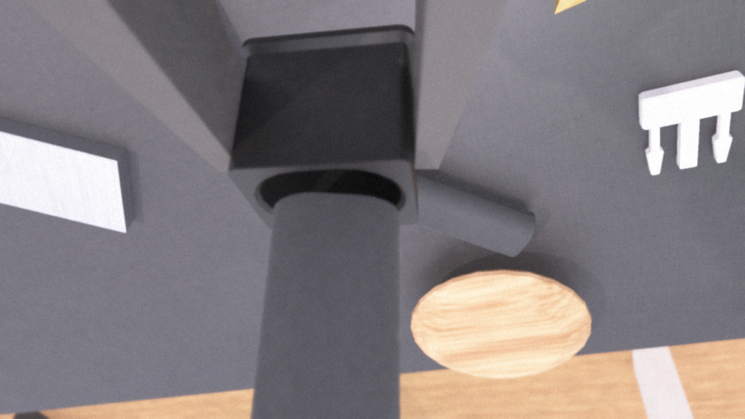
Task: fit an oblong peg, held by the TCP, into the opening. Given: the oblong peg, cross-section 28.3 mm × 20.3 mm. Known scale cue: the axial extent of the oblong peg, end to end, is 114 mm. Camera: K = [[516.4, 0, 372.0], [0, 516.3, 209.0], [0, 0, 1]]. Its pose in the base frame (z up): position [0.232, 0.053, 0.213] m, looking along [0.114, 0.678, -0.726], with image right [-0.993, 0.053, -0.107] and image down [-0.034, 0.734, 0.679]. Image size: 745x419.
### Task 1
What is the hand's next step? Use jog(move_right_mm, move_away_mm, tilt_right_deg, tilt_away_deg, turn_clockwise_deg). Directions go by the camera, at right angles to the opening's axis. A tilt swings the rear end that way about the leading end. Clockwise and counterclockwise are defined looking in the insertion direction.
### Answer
jog(-1.7, -3.5, 0, -1, -14)

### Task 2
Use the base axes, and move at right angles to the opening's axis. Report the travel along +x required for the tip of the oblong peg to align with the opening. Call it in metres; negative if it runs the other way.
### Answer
0.0010

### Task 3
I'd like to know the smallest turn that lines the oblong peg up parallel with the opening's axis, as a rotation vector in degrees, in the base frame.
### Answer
[1, 0, 0]

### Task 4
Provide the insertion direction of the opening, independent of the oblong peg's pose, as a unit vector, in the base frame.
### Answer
[0.06, -0.35, -0.93]
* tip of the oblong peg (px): (337, 214)
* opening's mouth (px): (330, 199)
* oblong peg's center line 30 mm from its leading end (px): (329, 350)
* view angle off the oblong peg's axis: 64.7 deg
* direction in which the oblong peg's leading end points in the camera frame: [0.02, -0.90, 0.44]
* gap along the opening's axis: 0.0019 m
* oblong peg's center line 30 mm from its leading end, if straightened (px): (329, 349)
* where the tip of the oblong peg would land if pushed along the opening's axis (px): (337, 207)
